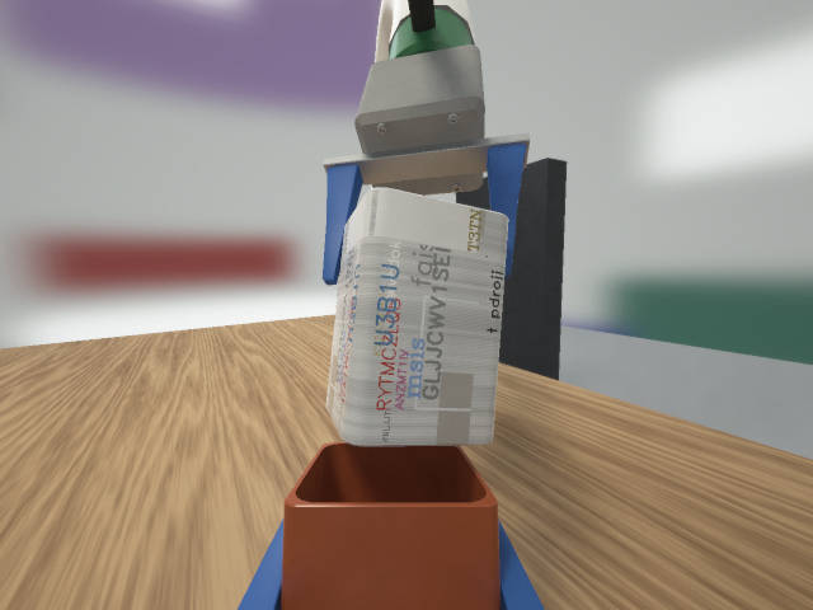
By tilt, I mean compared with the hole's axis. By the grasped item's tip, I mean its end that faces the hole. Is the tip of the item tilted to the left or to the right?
The tip is tilted to the left.
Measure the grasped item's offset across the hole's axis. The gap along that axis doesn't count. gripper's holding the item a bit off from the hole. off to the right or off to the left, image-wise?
to the right
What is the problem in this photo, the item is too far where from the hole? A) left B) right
B
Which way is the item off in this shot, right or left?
It's off to the right.
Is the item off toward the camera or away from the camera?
away from the camera
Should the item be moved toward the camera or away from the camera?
toward the camera
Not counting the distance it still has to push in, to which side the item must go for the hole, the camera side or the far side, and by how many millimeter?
To the camera side, 9.0 mm.
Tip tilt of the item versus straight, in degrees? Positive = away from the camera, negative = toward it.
+2°
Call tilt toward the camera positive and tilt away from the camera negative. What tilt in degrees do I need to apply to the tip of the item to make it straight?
+2°
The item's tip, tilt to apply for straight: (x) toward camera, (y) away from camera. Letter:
x
